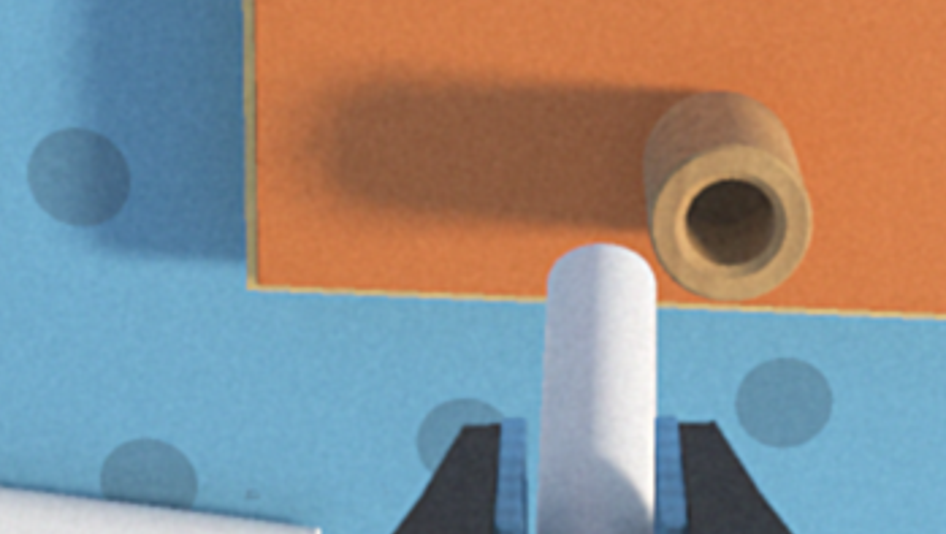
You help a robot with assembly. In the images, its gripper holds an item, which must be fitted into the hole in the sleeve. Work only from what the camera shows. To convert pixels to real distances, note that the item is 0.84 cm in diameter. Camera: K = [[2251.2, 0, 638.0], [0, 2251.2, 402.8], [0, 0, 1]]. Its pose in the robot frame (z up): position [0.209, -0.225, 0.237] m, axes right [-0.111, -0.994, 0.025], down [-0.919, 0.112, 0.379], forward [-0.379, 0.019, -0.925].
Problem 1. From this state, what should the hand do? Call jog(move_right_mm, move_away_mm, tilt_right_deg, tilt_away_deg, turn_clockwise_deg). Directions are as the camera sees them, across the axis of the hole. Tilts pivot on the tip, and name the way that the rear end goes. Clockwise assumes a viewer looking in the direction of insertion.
jog(11.7, 8.1, 4, -21, 0)
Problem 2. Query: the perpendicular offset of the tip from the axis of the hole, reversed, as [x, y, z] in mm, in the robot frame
[-8.0, -11.8, 0.0]
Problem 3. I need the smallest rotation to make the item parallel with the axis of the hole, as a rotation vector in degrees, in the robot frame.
[4, 21, 0]
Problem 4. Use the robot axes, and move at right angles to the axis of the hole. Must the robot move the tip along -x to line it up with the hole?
Yes
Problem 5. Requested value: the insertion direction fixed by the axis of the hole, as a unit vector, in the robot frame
[0.00, 0.00, -1.00]
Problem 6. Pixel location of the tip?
(601, 285)
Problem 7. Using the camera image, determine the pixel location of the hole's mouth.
(730, 225)
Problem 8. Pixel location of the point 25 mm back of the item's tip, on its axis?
(595, 515)
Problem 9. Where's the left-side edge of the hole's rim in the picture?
(684, 231)
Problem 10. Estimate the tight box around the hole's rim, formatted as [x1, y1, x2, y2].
[684, 181, 777, 269]
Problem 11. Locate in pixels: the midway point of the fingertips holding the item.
(591, 533)
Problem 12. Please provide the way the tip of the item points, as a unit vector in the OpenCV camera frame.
[0.00, -0.69, 0.72]
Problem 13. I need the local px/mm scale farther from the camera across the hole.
10.0
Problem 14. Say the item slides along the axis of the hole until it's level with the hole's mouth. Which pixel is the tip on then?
(597, 158)
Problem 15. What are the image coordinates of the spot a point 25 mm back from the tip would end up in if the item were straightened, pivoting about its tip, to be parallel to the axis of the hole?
(604, 405)
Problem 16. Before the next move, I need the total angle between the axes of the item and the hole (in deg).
22°
